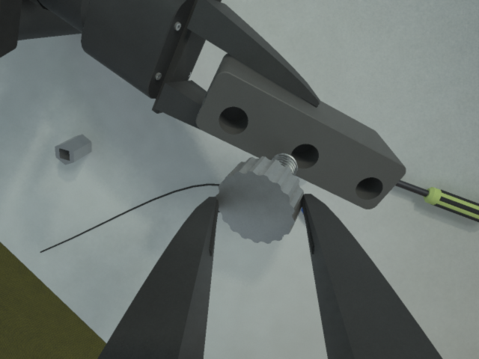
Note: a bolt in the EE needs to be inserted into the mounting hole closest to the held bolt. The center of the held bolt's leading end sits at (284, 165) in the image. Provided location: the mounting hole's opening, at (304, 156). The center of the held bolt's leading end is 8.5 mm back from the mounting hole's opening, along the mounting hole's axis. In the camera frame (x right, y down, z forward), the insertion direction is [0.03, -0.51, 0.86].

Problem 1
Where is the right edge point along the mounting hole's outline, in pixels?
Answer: (318, 153)
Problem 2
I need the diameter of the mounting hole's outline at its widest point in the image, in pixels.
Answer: 28 px
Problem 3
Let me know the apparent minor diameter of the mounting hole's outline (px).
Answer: 24 px
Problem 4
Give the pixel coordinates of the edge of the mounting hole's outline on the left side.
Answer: (291, 159)
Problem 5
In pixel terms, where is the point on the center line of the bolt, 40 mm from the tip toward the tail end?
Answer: (259, 201)
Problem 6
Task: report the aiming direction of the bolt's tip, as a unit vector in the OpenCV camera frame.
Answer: [0.41, -0.45, 0.79]
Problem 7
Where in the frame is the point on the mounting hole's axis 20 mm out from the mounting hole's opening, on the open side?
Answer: (309, 173)
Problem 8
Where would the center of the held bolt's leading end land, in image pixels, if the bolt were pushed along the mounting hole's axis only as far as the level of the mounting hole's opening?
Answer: (283, 158)
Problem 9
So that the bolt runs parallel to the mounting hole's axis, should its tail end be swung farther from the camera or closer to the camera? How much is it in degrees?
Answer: farther, 7°
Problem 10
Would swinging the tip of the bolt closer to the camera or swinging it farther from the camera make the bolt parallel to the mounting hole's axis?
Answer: closer
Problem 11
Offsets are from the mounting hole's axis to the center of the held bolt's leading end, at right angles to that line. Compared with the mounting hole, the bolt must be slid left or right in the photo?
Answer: Right
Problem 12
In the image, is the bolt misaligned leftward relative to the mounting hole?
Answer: Yes
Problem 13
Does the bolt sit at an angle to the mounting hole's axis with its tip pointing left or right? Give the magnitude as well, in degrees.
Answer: right, 21°
